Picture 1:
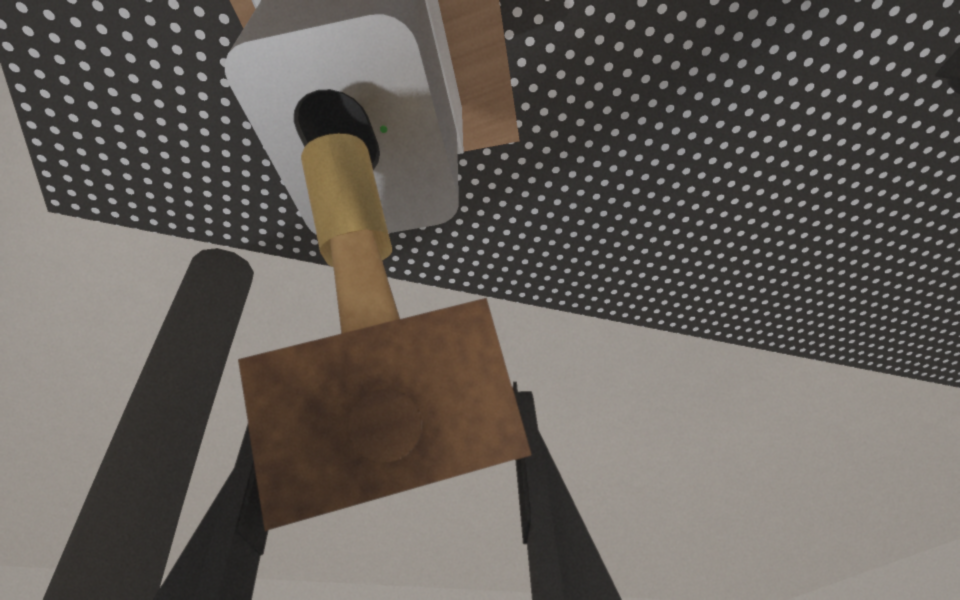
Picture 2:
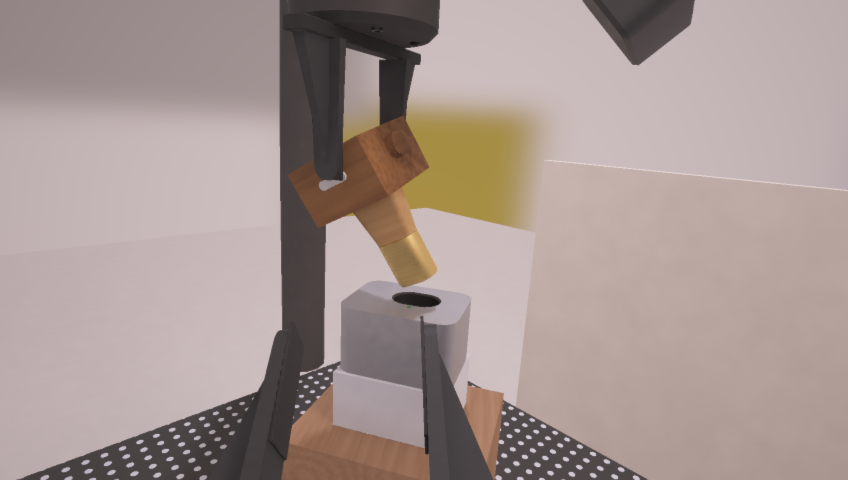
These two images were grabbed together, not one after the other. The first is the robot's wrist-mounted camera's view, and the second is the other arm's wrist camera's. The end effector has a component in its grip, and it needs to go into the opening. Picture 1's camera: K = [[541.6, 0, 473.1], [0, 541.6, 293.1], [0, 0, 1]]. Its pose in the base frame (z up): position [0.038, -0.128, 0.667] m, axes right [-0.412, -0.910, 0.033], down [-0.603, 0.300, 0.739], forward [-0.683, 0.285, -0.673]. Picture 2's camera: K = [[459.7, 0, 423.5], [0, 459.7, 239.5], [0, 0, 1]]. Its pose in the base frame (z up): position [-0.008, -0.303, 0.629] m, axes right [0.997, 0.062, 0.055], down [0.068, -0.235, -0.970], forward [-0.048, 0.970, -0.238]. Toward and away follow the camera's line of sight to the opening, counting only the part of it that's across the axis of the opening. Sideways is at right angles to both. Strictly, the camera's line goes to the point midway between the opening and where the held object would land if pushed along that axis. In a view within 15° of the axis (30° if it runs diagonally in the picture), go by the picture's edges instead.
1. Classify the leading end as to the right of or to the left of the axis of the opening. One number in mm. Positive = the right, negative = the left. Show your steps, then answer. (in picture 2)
Leading end at (419, 278), opening at (416, 299)
Gap along the axis ≈ 13.2 mm
Pushed straight in, it lands at (417, 300)
Its miss has a component of 1.4 px to the right
Scale that way ≈ 1.82 px/mm
Offset = 1.4 / 1.82 = 0.8 mm
Final answer: 0.8

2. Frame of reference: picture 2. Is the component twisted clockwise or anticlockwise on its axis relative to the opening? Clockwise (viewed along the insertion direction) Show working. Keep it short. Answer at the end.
Across its leading end, its midline runs from (403, 282) to (435, 272)
Matched to the opening, that would run from (401, 284) to (436, 271)
So it's rolled about 10° clockwise
Final answer: clockwise

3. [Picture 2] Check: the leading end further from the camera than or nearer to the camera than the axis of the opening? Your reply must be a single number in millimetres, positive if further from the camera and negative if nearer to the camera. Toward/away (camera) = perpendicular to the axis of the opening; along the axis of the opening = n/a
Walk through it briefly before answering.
Picture 2: leading end at (419, 278), opening at (416, 299)
Picture 1: leading end at (337, 159), opening at (338, 137)
Let g be the gap along the axis, d the offset away from picture 2's camera, and s the offset to the right in picture 2
s ≈ 0.8 mm
In picture 2 it looks 11.4 mm out along the axis: 0.93 g + 0.36 d = 11.4
In picture 1 it looks 1.0 mm across the axis (right is positive): -0.65 d - 0.76 s = 1.0
Solving: g = 13.2 mm, d = -2.5 mm
Final answer: -2.5

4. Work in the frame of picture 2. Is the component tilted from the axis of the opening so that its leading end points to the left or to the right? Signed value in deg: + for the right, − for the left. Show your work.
Leading end at (419, 278)
50 mm back along its center line: (374, 195)
If it were straight, that would be at (424, 185)
The difference has a component of 48.9 px to the left
At about 1.94 px/mm, that's 48.9 / 1.94 = 25.2 mm
Its back end leans asin(25.2 / 50) = 30° that way, so its leading end points to the right
Final answer: 30

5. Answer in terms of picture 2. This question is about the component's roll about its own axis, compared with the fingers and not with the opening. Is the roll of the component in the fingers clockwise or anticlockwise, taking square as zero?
clockwise
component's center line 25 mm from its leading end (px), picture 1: (357, 251)
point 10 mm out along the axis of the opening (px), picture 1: (332, 158)
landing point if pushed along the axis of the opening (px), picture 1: (343, 131)

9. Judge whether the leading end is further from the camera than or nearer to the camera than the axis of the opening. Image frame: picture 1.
nearer

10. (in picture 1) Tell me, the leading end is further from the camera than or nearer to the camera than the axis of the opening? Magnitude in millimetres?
nearer, 2.4 mm

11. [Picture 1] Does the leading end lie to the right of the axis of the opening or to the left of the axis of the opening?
right

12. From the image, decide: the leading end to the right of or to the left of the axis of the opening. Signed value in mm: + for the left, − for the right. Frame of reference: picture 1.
-1.1
